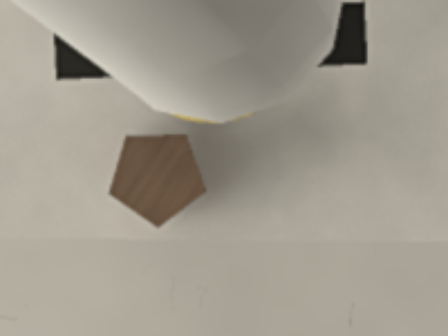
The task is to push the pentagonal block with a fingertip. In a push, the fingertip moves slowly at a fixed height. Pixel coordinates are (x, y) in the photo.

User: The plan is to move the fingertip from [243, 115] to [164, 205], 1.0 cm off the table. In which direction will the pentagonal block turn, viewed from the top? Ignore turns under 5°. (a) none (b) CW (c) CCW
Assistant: b
